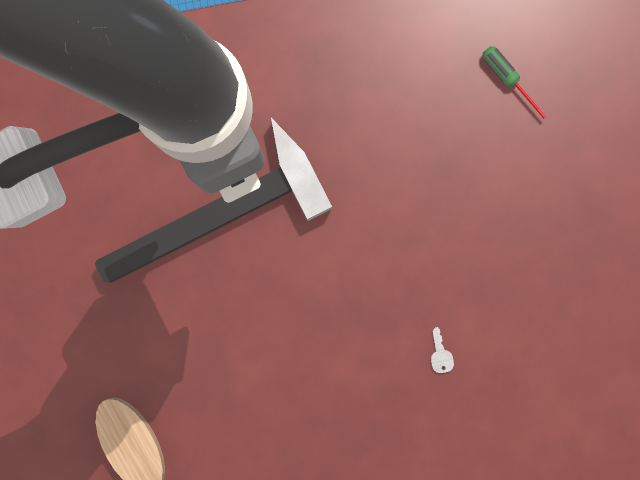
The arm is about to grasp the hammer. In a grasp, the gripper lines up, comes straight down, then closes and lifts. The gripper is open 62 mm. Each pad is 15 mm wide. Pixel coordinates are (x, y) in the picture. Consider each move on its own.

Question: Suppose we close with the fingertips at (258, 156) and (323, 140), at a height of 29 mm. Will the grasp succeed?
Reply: No.

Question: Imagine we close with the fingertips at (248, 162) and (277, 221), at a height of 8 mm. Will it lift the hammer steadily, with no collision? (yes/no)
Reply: yes

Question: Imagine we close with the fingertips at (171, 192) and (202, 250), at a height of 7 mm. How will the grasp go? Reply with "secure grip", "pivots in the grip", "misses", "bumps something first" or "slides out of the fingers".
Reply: pivots in the grip

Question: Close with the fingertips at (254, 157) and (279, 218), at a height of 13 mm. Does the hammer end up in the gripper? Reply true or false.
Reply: true
